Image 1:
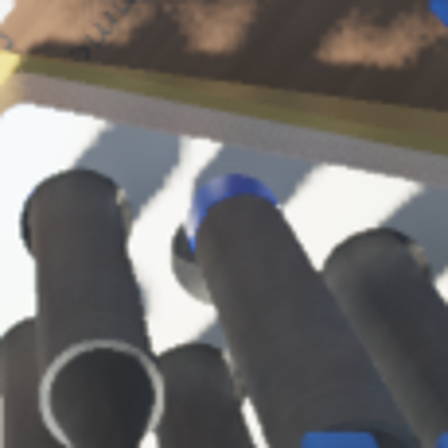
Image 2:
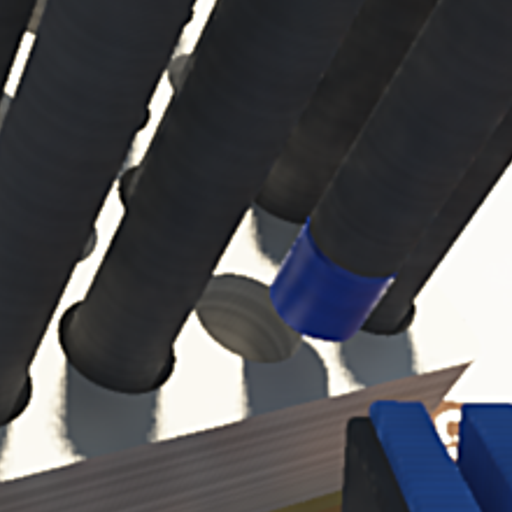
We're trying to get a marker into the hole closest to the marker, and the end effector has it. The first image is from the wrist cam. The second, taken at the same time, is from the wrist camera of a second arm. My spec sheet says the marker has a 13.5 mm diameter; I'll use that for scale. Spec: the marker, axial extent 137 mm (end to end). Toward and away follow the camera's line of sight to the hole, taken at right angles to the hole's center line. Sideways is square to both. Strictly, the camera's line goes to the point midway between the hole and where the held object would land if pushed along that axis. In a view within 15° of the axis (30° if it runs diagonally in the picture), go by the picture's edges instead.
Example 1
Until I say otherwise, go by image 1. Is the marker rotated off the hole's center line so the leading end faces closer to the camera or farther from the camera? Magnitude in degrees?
0°

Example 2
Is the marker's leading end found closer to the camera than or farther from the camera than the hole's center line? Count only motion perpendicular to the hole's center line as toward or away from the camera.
closer

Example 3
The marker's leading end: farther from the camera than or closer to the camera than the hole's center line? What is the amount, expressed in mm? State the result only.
closer, 6.9 mm

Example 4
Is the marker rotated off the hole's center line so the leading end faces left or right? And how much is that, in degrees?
0°
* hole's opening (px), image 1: [225, 253]
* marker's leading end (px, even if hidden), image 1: [232, 219]
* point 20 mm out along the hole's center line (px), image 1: [241, 289]
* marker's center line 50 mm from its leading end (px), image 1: [278, 315]
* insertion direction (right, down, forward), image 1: [0.00, -0.34, 0.94]
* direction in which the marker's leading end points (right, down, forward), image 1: [0.00, -0.34, 0.94]
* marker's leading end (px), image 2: [312, 309]
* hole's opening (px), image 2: [248, 316]
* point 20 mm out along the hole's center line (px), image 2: [307, 218]
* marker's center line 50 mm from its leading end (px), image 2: [499, 16]
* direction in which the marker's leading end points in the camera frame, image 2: [-0.34, 0.61, 0.72]
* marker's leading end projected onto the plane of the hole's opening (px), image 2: [284, 352]
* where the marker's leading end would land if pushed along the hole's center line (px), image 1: [225, 204]
